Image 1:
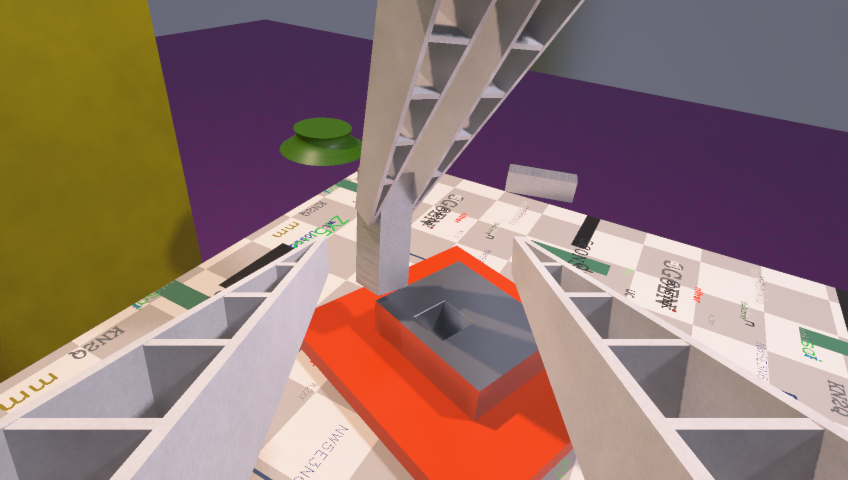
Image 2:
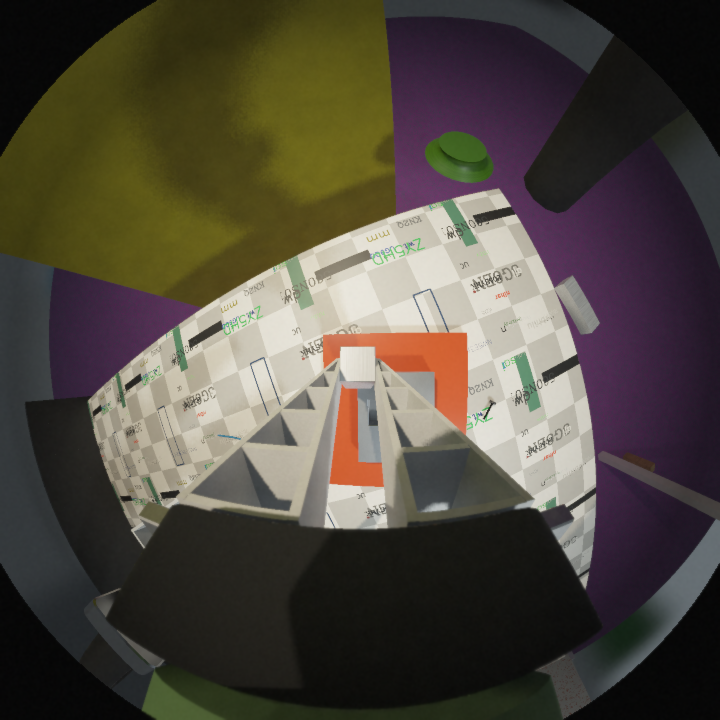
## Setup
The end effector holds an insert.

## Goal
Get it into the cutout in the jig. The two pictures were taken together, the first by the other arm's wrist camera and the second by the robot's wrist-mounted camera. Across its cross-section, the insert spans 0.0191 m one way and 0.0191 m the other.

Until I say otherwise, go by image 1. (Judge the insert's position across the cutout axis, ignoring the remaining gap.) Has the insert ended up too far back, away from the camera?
Yes
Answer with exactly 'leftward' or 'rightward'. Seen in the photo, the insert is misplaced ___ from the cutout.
leftward
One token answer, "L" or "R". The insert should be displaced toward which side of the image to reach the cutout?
R
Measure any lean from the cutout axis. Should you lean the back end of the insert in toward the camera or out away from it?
toward
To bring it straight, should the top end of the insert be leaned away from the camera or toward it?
Lean it 11.8 degrees toward the camera.
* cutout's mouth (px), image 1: (443, 319)
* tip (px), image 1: (381, 284)
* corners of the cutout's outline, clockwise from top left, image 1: (414, 316), (444, 300), (473, 322), (442, 340)
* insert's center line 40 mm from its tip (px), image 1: (384, 211)
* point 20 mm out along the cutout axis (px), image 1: (447, 288)
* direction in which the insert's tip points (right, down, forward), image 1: [-0.06, 0.93, 0.36]
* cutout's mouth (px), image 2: (381, 413)
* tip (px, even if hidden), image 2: (358, 376)
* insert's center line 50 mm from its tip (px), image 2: (357, 366)
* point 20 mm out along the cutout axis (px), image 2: (379, 418)
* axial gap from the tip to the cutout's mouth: 11 mm
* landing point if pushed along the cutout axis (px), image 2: (360, 375)
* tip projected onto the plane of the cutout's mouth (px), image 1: (381, 300)
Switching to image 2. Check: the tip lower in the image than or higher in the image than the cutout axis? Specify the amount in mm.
higher, 30 mm
